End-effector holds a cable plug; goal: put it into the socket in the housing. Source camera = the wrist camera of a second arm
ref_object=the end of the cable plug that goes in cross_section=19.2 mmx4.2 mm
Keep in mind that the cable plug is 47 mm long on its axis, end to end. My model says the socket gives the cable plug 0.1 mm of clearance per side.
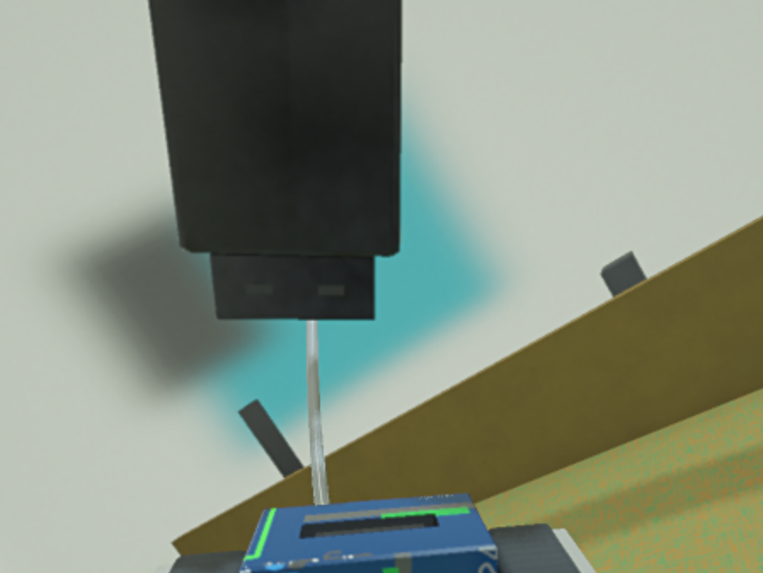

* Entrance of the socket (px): x=369, y=525
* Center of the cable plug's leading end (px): x=299, y=317
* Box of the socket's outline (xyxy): [298, 512, 439, 539]
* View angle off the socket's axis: 63°
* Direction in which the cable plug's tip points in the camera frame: [-0.03, 0.94, 0.34]
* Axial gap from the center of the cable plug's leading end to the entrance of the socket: 29.5 mm
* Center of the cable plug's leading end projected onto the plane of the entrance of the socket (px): x=317, y=530

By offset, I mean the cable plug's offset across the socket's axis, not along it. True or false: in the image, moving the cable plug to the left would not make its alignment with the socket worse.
False

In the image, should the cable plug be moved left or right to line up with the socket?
Right

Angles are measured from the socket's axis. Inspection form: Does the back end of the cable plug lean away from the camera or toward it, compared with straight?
The back end leans 6° toward the camera.

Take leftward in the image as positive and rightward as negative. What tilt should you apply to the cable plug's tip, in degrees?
-2°

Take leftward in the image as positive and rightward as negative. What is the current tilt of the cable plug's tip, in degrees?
2°
